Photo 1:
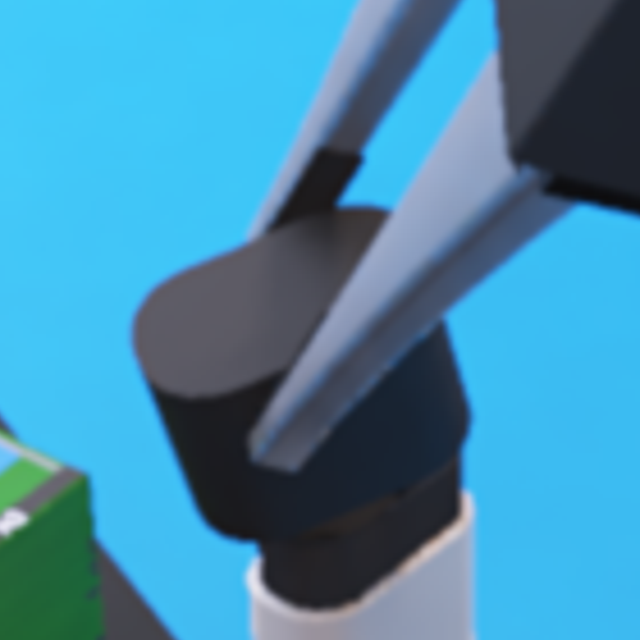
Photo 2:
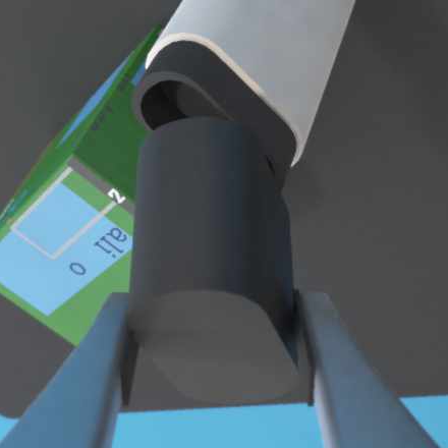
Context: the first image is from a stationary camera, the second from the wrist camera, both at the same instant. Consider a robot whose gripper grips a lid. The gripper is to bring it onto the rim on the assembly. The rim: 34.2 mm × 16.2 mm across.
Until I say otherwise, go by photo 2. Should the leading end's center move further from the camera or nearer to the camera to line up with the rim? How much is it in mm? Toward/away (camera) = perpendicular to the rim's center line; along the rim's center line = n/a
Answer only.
Nearer, 2.3 mm
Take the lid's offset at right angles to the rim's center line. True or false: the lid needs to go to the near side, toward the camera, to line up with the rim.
True
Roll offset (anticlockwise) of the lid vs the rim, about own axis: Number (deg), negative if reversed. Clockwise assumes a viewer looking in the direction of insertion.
-30.7
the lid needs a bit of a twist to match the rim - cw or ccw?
ccw
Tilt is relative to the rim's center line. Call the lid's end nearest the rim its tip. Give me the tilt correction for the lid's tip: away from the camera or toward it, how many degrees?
Away from the camera, 4.5°
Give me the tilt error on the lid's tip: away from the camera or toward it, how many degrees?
Toward the camera, 4.5°
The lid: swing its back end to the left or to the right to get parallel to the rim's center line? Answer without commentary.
Left
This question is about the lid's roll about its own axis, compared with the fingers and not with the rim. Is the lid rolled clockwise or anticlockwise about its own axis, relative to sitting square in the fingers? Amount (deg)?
Anticlockwise, 18.2°
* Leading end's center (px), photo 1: (330, 450)
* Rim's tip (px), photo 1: (360, 476)
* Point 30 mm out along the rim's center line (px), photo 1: (355, 297)
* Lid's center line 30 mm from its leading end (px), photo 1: (285, 315)
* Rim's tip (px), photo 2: (208, 142)
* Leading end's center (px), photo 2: (217, 189)
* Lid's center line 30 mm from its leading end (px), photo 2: (217, 333)
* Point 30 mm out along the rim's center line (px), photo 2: (155, 252)
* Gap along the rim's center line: 8.0 mm
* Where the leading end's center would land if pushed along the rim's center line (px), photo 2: (229, 163)
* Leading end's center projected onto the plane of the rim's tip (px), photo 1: (332, 497)
